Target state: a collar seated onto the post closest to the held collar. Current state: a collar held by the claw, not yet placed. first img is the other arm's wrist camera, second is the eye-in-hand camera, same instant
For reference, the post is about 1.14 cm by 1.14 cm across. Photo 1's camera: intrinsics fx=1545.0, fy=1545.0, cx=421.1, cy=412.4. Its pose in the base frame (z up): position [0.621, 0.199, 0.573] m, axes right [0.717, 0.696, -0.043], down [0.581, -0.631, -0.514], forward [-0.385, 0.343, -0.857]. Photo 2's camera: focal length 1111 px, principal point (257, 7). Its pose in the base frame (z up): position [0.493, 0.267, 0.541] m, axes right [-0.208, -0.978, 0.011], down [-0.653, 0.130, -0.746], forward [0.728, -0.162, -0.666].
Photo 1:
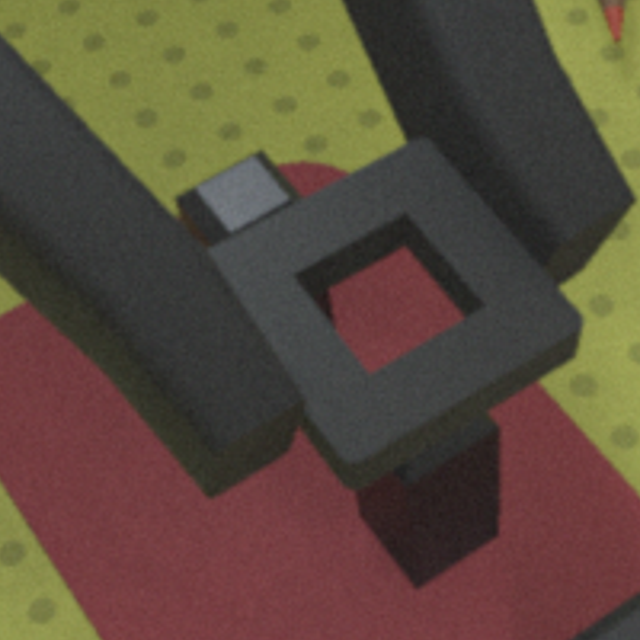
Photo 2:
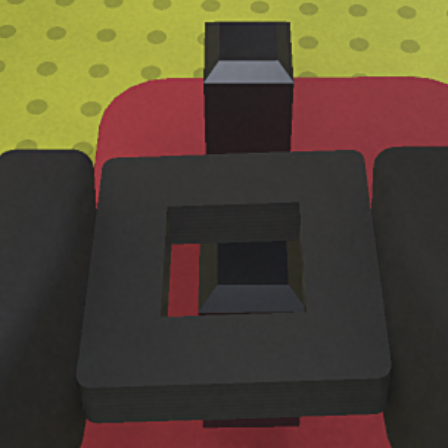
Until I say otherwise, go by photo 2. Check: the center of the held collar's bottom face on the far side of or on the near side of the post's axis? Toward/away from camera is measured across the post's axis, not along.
near side
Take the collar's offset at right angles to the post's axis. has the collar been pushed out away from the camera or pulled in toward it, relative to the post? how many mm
pulled in toward the camera, 8 mm
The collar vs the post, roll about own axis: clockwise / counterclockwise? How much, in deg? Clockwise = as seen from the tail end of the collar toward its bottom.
0°
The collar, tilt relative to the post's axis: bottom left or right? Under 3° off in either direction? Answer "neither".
neither
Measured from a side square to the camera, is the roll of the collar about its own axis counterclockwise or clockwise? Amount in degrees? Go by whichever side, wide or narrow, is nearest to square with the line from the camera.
3° clockwise
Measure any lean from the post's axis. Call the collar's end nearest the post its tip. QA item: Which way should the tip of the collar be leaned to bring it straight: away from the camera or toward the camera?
The tip should be leaned 4° away from the camera.
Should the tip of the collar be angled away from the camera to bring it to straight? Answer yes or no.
yes
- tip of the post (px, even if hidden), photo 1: (418, 405)
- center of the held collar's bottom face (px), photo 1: (388, 323)
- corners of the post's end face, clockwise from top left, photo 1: (366, 398), (428, 361), (471, 412), (409, 451)
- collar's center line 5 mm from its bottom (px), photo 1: (388, 295)
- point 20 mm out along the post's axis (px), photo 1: (408, 287)
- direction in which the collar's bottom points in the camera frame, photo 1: [-0.02, 0.49, 0.87]
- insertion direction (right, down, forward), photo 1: [0.04, 0.51, 0.86]
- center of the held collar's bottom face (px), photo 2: (235, 294)
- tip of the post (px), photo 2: (252, 255)
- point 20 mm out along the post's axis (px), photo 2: (253, 129)
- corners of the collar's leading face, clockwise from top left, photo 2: (109, 195), (361, 187), (390, 415), (82, 425)
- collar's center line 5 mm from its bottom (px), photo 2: (233, 262)
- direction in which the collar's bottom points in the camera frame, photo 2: [0.03, 0.79, 0.62]
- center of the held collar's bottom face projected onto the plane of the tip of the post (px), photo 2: (235, 317)
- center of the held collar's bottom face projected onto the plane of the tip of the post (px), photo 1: (390, 345)
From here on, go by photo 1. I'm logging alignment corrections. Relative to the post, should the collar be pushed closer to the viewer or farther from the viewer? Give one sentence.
It should be pushed closer to the viewer.
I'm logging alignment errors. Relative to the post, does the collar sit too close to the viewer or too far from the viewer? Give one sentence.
It sits too far from the viewer.
